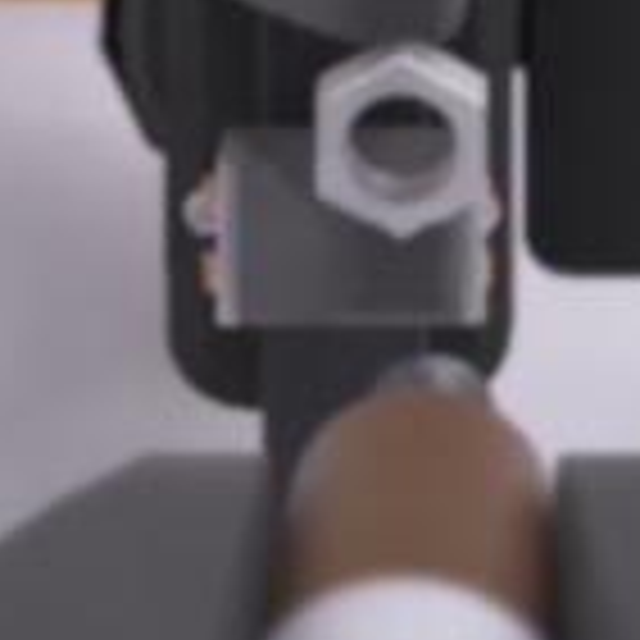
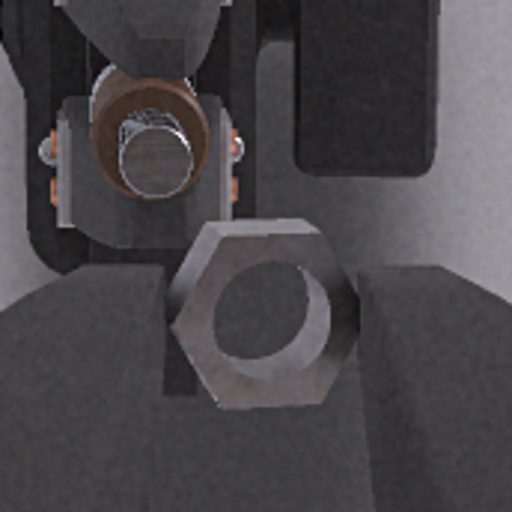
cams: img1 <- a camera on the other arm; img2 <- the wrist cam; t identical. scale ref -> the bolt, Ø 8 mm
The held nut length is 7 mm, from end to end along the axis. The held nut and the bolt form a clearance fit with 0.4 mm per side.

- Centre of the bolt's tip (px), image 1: (430, 420)
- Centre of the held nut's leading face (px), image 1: (401, 149)
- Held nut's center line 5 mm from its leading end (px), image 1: (402, 130)
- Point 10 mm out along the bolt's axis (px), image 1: (433, 378)
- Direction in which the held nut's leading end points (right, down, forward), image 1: [-0.02, 0.33, -0.94]
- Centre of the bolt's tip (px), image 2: (156, 161)
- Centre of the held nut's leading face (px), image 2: (252, 302)
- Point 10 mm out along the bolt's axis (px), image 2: (159, 174)
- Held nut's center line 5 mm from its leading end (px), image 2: (267, 315)
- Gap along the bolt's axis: 58.7 mm
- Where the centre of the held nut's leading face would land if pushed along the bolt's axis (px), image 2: (209, 193)
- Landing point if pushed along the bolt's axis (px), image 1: (369, 324)
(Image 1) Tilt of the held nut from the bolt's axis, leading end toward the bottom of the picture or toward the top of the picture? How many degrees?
Down, 7.7°
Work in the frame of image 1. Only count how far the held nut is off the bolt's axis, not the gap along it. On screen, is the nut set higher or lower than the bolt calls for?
higher
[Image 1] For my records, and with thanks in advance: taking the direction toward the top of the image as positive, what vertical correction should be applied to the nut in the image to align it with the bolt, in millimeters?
-5.6 mm
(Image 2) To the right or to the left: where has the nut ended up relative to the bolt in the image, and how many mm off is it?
To the right, 5.6 mm
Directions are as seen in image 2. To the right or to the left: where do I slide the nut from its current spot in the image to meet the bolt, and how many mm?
To the left, 5.6 mm
